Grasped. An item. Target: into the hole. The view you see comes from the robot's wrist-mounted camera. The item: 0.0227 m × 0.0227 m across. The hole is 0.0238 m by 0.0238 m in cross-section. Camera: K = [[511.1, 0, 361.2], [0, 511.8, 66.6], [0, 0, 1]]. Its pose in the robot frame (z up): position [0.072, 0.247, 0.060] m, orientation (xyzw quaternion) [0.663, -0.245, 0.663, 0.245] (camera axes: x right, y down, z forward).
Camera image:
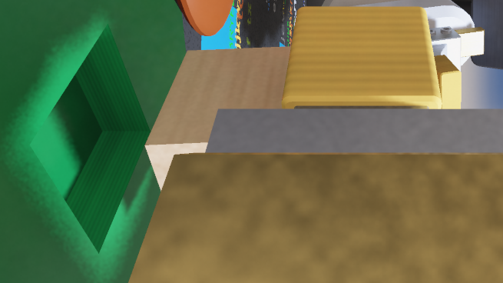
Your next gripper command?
Swing the item's back end 3° down in the image, pivoting on its tip. Turn it 6° counterclockwise, as seen from its back end. Shift the item 2 mm up in the image and 7 mm towards the camera. Then guide it straight in.

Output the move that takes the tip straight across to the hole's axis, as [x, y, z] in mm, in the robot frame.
[-2.9, 6.2, 0.0]

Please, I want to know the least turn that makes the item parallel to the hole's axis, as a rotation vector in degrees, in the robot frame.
[1, -2, 0]

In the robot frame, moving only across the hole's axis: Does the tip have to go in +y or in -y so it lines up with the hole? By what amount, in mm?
6 mm +y

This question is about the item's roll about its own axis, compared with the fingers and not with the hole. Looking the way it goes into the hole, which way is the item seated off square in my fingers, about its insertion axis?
Clockwise

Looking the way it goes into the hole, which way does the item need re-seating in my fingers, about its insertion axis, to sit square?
Counterclockwise

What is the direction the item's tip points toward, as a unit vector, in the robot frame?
[-0.04, -0.02, -1.00]
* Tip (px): (185, 148)
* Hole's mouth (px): (103, 136)
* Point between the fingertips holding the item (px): (361, 108)
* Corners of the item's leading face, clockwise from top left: (187, 50), (213, 151), (183, 254), (144, 145)
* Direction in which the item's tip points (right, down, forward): [-1.00, 0.04, -0.02]
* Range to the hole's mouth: 8.5 cm
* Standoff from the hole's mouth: 10 mm
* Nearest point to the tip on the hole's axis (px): (170, 136)
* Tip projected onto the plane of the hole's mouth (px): (123, 148)
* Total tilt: 3°
